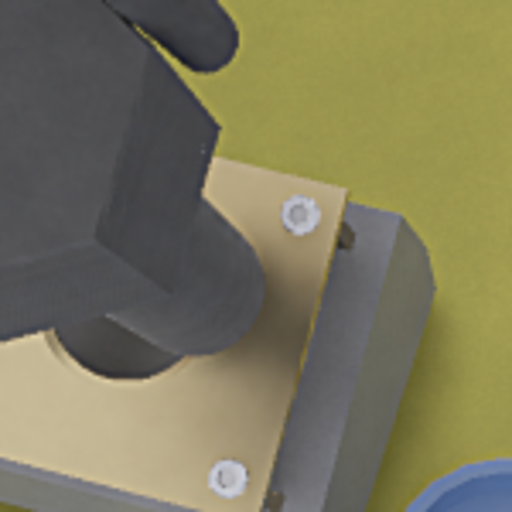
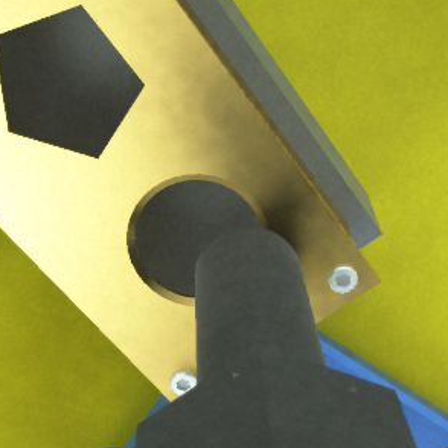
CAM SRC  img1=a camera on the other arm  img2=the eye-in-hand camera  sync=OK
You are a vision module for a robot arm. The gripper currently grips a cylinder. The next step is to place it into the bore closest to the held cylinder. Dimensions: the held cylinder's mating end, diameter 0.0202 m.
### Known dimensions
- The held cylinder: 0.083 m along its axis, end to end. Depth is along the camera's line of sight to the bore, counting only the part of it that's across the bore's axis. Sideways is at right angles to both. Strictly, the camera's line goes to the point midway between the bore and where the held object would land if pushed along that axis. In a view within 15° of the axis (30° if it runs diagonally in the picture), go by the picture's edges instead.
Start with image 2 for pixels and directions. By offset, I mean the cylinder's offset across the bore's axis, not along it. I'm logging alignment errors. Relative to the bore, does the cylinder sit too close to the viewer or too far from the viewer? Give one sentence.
It sits too far from the viewer.
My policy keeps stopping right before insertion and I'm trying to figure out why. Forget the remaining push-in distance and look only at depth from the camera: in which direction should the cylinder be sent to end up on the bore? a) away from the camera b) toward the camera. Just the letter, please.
b
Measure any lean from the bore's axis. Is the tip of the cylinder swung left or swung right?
It's swung left.
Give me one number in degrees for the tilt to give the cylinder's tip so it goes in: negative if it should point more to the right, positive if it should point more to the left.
-3°
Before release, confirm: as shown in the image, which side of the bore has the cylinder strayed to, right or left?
Right
